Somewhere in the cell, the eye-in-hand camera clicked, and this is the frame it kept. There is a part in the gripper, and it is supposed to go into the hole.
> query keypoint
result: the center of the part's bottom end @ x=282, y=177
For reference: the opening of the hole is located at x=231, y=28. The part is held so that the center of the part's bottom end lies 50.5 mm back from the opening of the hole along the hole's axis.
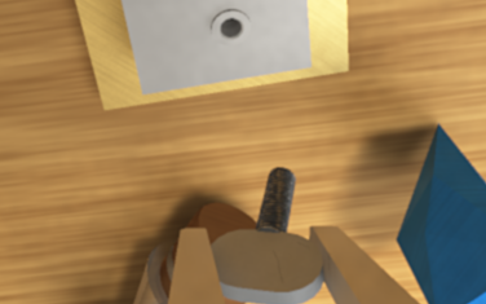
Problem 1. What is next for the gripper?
Swing the part's tail end 18° right and 9° to the far side, pivoting on its leading end. Move the part 0.9 mm left and 3.7 mm to the near side. Then push it straight in.
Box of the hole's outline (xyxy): [220, 19, 242, 38]
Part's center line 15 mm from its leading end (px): x=270, y=235
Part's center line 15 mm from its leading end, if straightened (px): x=303, y=242
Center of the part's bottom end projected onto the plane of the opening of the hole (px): x=238, y=39
